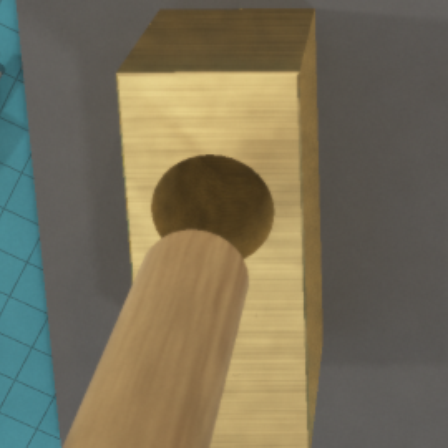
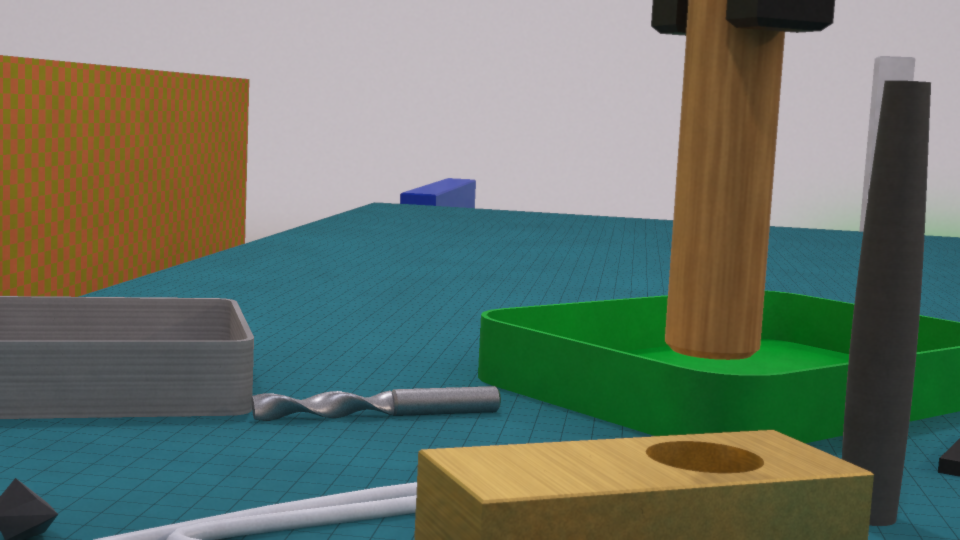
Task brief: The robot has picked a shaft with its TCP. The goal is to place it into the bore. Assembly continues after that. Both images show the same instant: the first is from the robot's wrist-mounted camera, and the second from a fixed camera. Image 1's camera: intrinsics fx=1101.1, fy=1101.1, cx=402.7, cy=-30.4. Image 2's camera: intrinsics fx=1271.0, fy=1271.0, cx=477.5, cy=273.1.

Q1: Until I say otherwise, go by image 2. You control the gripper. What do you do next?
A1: It's lined up and straight, so push it straight in.
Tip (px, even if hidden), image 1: (196, 273)
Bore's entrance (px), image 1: (212, 210)
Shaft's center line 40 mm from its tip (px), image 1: (149, 413)
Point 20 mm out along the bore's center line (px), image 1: (195, 261)
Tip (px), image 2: (711, 351)
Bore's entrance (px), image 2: (704, 456)
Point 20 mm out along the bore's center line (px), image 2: (711, 367)
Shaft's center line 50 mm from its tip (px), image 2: (729, 119)
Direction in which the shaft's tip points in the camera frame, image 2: [-0.05, 0.99, 0.13]
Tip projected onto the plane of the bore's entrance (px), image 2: (703, 457)
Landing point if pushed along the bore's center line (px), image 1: (216, 213)
